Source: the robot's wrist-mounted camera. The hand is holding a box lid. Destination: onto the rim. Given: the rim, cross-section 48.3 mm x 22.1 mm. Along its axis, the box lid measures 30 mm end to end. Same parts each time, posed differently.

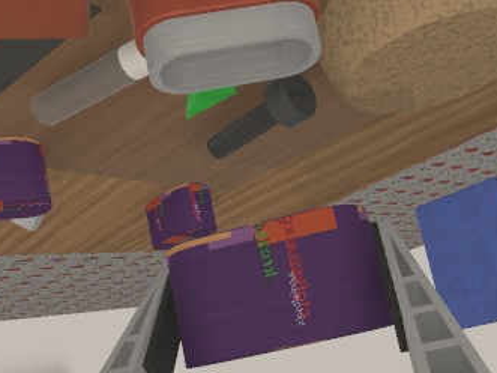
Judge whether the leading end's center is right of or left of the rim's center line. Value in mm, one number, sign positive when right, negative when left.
-2
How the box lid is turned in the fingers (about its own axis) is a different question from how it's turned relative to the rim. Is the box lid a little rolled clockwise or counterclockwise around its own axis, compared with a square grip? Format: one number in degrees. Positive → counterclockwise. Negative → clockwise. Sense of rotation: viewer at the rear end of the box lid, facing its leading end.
-1.3
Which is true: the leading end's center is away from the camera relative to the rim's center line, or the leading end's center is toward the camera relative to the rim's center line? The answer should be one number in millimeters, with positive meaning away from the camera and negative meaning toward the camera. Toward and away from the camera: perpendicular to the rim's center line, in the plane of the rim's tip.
-2
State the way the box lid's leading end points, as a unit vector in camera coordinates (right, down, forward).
[-0.20, -0.97, 0.16]

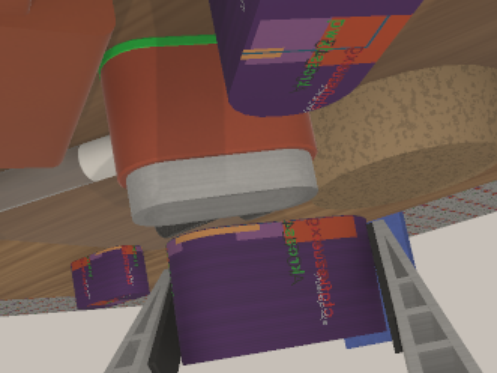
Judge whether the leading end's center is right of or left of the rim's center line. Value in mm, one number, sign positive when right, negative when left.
+9
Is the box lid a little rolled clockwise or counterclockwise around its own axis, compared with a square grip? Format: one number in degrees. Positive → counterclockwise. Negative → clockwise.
-28.3
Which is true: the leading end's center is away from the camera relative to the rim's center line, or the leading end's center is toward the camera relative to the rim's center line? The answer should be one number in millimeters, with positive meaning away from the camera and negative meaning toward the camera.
+2
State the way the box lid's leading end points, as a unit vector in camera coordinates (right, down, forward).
[-0.16, -0.98, 0.13]

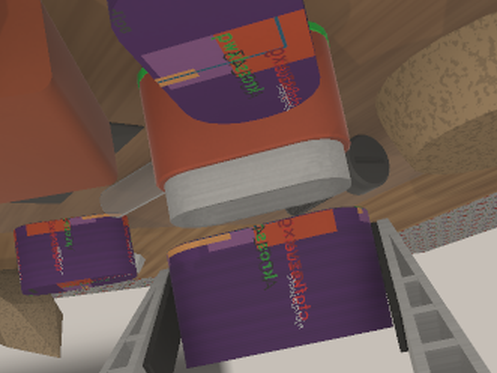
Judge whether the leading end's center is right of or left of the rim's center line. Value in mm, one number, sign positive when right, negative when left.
0
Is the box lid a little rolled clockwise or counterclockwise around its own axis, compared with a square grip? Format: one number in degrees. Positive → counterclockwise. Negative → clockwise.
0.0
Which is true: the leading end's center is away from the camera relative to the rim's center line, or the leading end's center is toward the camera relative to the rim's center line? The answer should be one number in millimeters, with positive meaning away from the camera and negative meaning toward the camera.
0
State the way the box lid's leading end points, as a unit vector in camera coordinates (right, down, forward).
[-0.20, -0.97, 0.13]
